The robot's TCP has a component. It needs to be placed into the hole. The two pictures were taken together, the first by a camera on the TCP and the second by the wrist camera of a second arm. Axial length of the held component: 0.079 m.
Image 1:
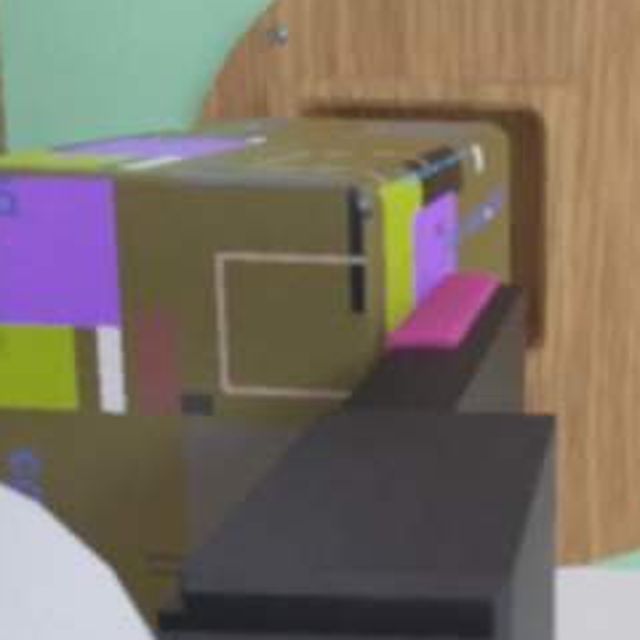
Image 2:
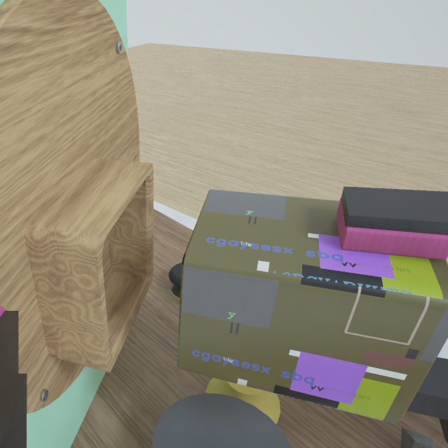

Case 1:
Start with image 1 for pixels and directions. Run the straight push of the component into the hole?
Yes. It's lined up and straight, so slide it straight in.
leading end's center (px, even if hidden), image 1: (372, 257)
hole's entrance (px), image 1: (416, 231)
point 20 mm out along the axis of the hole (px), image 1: (387, 249)
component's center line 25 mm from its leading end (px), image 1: (323, 290)
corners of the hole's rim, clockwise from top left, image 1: (291, 104), (539, 111), (538, 355), (299, 345)
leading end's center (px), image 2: (193, 276)
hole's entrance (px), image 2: (131, 264)
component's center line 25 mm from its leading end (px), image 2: (254, 286)
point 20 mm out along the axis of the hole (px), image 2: (174, 272)
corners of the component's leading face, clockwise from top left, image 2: (209, 187), (201, 286), (176, 370), (181, 260)
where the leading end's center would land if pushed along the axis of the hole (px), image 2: (131, 265)
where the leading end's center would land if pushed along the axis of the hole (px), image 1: (416, 229)
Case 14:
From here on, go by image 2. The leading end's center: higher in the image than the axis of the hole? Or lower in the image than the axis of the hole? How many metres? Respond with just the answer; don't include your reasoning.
0.0003 m lower
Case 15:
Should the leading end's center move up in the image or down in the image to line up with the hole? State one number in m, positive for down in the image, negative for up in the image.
-0.0003
